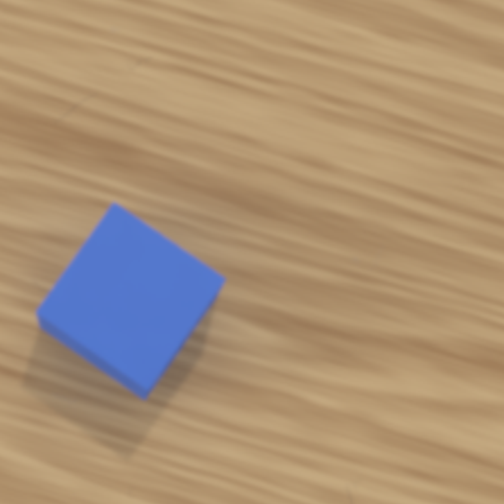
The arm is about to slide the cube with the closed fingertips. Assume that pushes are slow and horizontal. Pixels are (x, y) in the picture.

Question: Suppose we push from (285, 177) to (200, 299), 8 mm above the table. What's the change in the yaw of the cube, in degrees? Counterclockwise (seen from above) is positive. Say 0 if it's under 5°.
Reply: -23
